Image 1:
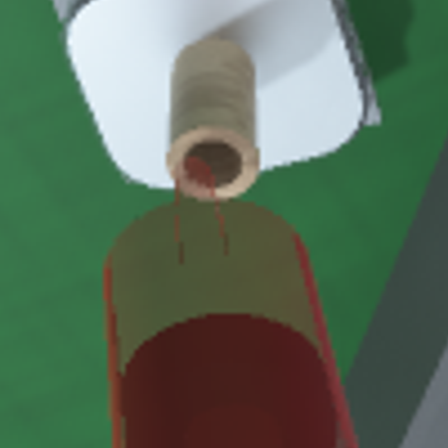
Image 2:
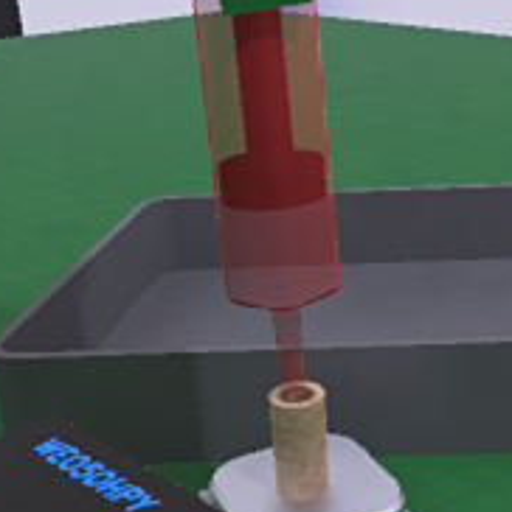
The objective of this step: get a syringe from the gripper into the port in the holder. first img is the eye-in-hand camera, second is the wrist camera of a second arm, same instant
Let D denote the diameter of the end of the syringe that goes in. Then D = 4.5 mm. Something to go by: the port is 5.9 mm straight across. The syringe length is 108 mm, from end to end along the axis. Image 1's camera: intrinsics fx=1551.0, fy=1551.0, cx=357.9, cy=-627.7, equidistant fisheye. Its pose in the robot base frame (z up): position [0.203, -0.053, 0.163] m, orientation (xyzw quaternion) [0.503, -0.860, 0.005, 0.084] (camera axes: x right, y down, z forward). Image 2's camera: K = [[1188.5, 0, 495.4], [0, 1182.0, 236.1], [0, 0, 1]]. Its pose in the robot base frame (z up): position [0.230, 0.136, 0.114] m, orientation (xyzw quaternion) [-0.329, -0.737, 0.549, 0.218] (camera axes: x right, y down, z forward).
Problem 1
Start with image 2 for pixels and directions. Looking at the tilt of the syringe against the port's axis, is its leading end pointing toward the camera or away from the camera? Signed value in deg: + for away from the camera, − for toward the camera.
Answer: -5
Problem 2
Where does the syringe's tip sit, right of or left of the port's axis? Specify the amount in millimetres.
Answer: 0.4 mm left
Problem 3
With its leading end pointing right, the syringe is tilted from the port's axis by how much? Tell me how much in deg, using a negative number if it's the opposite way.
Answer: 1
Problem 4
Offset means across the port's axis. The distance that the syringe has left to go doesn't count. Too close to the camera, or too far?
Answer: Too close.
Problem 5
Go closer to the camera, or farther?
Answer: Farther.
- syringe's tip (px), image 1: (192, 172)
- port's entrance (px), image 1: (212, 164)
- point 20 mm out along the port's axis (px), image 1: (212, 287)
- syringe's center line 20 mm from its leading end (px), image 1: (210, 294)
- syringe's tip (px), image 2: (293, 388)
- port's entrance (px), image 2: (296, 394)
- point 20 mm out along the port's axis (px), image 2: (289, 285)
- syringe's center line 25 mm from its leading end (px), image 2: (279, 244)
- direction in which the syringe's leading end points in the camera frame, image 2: [0.04, 0.96, 0.28]
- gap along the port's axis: 2.3 mm
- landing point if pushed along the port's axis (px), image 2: (294, 400)
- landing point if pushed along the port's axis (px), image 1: (192, 159)
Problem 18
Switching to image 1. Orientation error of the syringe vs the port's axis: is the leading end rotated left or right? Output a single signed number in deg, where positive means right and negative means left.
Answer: -5
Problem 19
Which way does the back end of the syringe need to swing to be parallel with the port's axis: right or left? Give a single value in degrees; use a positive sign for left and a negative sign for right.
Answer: 5
